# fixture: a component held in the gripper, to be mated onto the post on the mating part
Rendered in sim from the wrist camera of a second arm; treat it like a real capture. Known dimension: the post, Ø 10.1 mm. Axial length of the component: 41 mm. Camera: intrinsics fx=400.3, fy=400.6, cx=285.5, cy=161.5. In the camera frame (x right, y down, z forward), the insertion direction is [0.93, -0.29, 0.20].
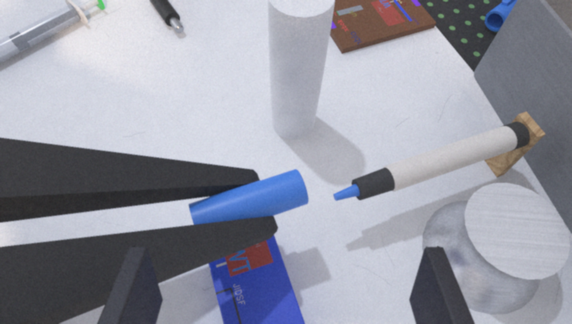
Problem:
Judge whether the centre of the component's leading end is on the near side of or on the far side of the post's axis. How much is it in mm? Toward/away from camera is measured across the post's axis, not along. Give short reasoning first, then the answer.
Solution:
Leading end at (301, 186), post at (334, 197)
Gap along the axis ≈ 13.8 mm
Pushed straight on, it lands at (335, 175)
Its miss has a component of 7.9 px to the near side
Scale that way ≈ 0.76 px/mm
Offset = 7.9 / 0.76 = 10.4 mm
So: Near side, 10.4 mm
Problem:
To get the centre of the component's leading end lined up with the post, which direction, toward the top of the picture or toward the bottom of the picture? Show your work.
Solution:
Leading end at (301, 186), post at (334, 197)
Gap along the axis ≈ 13.8 mm
Pushed straight on, it lands at (335, 175)
Its miss has a component of 20.9 px toward the top of the picture
Scale that way ≈ 2.57 px/mm
Offset = 20.9 / 2.57 = 8.1 mm
So: Down
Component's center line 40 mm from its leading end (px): (197, 221)
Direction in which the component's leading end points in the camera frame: [0.94, -0.30, 0.19]
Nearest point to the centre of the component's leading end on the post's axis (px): (303, 208)
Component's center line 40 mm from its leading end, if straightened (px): (196, 221)
